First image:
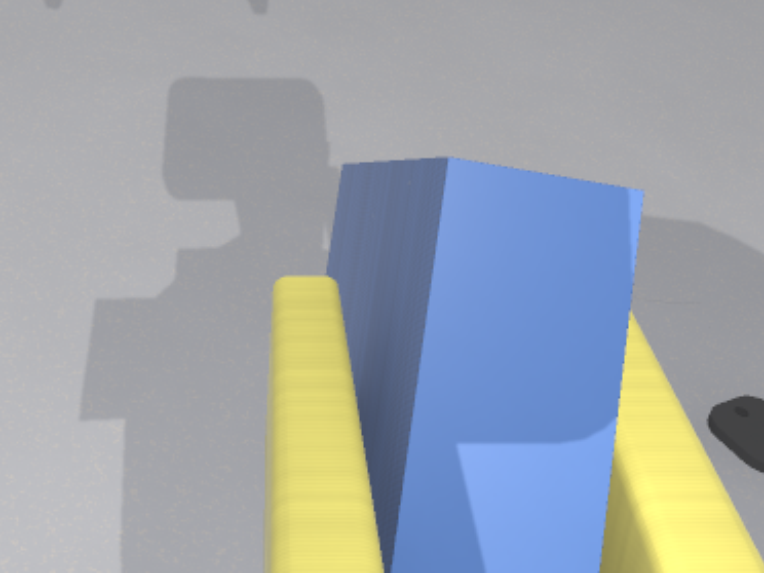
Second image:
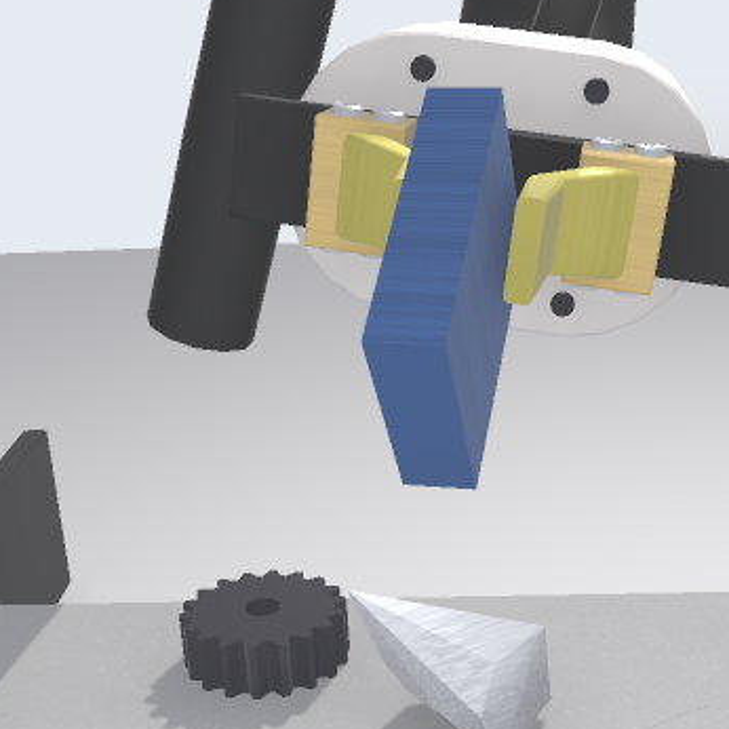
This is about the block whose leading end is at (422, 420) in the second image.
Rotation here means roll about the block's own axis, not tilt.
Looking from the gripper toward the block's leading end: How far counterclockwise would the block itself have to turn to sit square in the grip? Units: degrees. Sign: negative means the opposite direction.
10
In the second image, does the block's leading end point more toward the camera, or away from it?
toward
